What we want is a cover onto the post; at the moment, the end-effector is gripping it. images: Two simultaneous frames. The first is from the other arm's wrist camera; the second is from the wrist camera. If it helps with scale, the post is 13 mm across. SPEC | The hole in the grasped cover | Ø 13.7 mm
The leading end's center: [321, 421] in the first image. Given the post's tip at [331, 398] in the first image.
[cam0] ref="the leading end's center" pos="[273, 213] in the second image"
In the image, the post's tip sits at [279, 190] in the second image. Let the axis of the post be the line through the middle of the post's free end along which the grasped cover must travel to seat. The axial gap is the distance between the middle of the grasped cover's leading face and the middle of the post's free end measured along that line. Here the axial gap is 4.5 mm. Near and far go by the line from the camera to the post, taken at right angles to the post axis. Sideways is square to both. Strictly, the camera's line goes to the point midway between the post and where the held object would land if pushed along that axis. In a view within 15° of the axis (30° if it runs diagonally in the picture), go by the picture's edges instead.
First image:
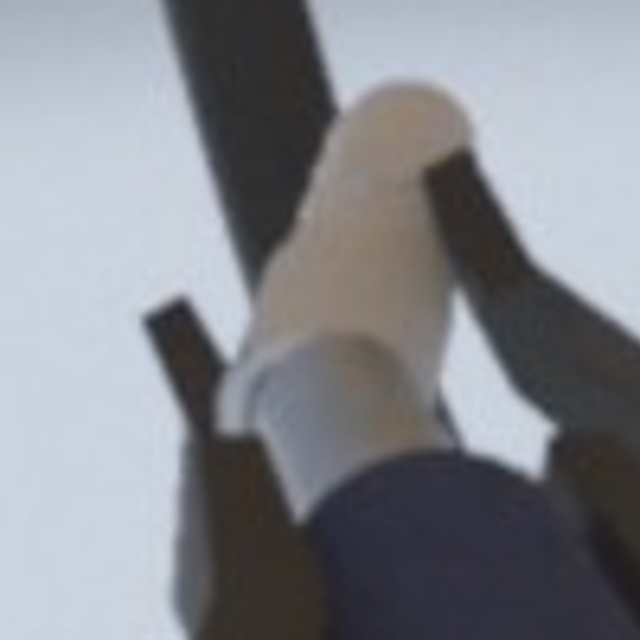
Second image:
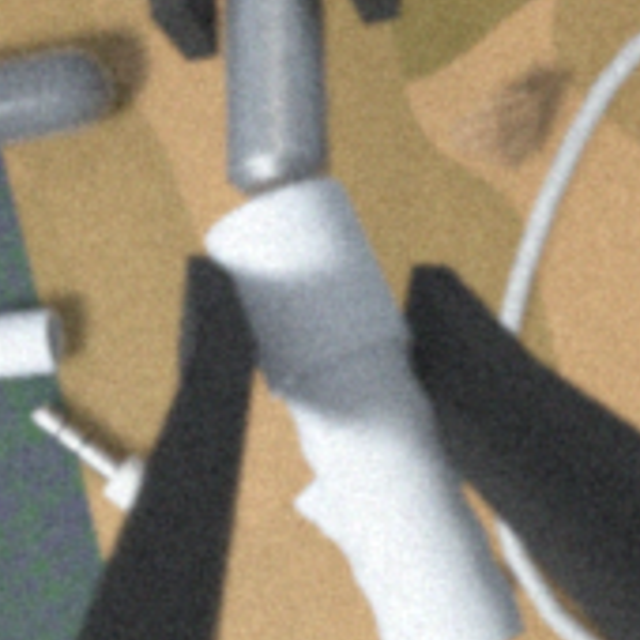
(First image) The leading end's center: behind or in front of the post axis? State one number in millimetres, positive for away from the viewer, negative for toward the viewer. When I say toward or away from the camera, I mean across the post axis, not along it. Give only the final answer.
+3.6
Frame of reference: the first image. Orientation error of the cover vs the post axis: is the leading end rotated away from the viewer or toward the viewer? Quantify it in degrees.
Away, 1°
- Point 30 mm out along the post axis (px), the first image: [271, 280]
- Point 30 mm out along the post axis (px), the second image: [285, 427]
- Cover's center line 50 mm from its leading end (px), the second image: [446, 613]
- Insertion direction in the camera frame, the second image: [0.03, -0.95, 0.30]
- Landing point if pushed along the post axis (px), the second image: [272, 178]
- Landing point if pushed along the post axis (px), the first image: [331, 442]
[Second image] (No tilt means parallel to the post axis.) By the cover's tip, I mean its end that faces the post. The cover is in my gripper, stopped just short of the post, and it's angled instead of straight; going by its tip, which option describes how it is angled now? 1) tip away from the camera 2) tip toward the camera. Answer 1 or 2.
2
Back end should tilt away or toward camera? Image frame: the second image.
toward
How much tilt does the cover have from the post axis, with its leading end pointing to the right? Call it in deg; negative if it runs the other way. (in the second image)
-21
